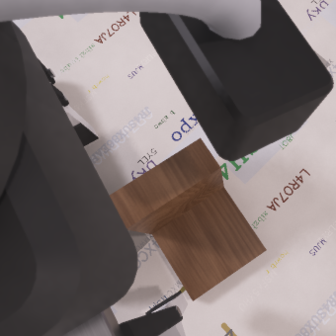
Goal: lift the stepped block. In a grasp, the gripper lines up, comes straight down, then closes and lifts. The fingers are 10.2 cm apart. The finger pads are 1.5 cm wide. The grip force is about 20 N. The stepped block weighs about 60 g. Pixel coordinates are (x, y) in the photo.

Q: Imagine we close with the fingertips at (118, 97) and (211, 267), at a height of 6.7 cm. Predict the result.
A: The fingers miss it, and close on air.
